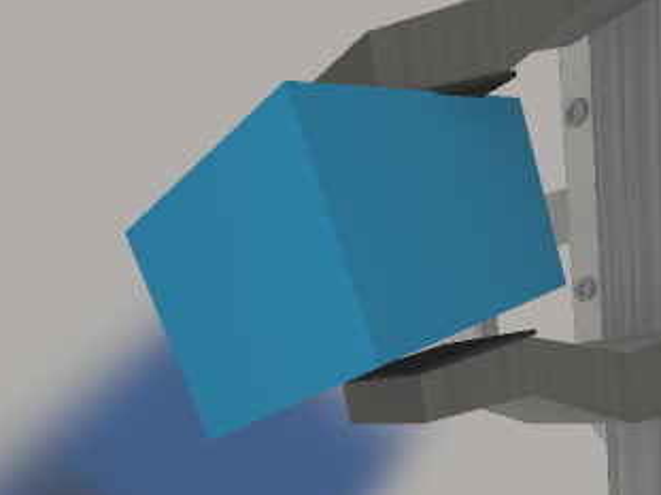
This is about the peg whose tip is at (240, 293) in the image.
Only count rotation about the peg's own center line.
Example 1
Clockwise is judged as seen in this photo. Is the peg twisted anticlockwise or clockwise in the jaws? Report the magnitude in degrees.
anticlockwise, 10°
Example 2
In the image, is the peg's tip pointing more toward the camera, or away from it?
toward
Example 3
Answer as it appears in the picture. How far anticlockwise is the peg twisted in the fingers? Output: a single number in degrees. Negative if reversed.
10
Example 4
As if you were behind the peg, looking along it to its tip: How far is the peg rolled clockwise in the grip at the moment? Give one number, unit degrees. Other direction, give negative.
10
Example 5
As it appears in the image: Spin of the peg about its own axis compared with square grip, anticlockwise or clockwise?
anticlockwise
